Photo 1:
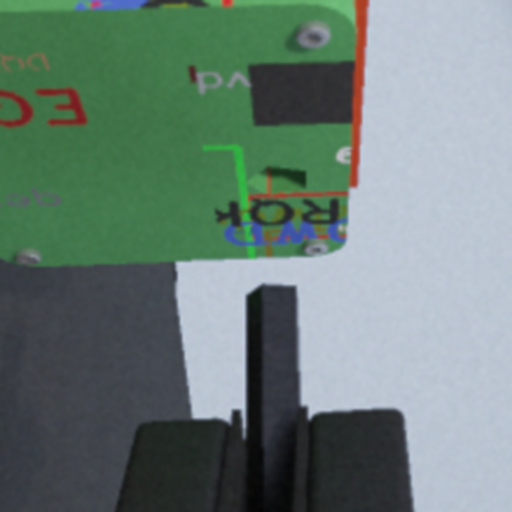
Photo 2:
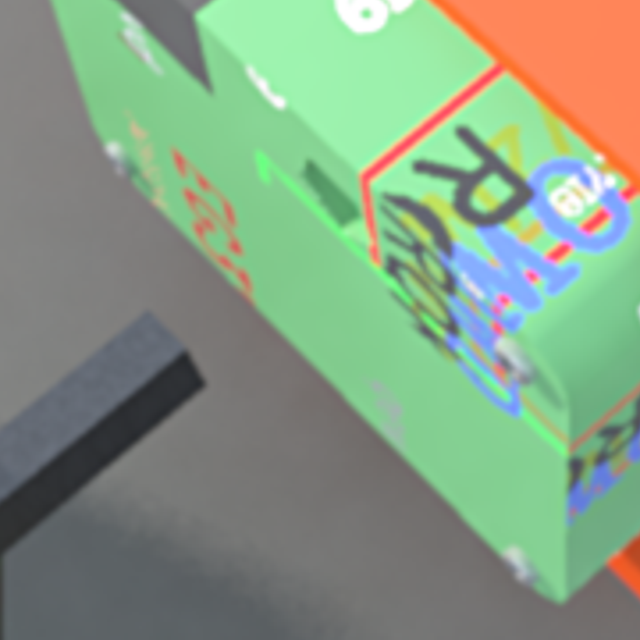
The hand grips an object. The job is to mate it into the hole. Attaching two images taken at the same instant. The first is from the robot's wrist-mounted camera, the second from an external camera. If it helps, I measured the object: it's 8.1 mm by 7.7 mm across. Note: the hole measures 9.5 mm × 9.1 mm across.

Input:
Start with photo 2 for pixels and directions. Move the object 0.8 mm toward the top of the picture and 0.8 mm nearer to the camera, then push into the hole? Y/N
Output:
No. Twist the object 3° clockwise, as seen from its tail end. Then make that move, and guide it straight in.
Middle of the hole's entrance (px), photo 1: (279, 181)
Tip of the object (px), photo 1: (274, 293)
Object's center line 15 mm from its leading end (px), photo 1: (275, 394)
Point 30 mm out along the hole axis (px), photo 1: (282, 369)
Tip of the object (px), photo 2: (174, 347)
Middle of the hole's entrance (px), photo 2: (335, 203)
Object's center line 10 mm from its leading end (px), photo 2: (81, 423)
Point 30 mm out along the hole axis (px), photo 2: (60, 428)
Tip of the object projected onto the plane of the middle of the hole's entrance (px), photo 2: (339, 212)
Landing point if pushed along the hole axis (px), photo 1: (272, 182)

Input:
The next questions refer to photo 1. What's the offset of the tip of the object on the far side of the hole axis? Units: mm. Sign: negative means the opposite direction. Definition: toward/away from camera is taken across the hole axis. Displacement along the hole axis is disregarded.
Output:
0.4
